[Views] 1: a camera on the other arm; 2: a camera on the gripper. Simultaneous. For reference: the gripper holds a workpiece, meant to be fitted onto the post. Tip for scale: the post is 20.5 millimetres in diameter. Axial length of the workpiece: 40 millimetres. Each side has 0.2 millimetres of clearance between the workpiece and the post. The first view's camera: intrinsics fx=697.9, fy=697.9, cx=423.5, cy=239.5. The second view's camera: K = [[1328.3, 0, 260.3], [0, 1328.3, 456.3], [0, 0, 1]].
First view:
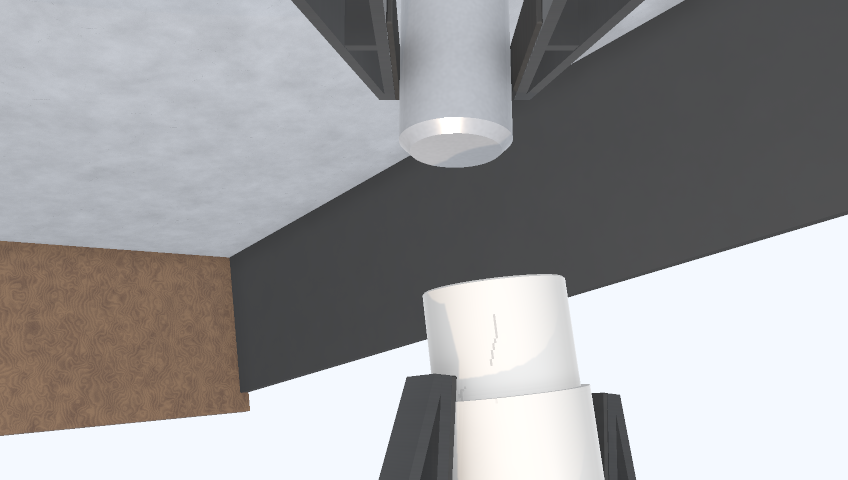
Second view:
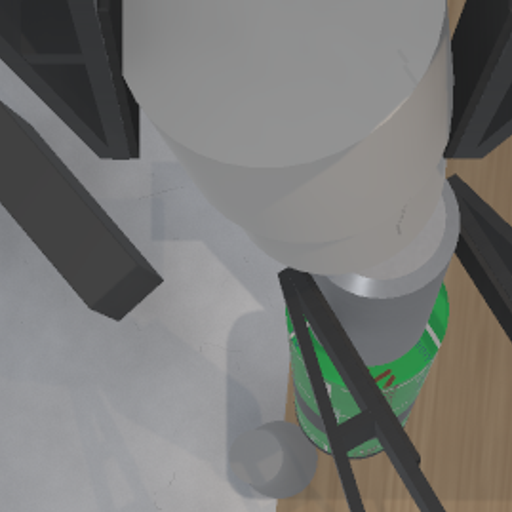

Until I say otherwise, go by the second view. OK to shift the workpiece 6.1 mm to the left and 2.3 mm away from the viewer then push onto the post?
Not yet. That move goes the wrong way. Swing the workpiece's back end 7.6 degrees to the right, pivoting on its leading end. Move the workpiece 6.1 mm to the right and 2.3 mm away from the viewer. Then guide it straight on.
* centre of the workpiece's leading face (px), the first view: (492, 286)
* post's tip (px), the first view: (455, 151)
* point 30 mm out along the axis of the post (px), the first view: (456, 318)
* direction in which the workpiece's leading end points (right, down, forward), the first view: [-0.11, -0.98, 0.18]
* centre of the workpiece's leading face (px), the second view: (334, 167)
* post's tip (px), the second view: (381, 217)
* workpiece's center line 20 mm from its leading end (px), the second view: (309, 98)
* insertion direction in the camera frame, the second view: [0.04, 0.12, 0.99]
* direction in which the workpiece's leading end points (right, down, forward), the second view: [0.18, 0.12, 0.98]
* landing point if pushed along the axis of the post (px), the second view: (332, 230)
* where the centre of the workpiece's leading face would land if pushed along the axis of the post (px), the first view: (490, 155)
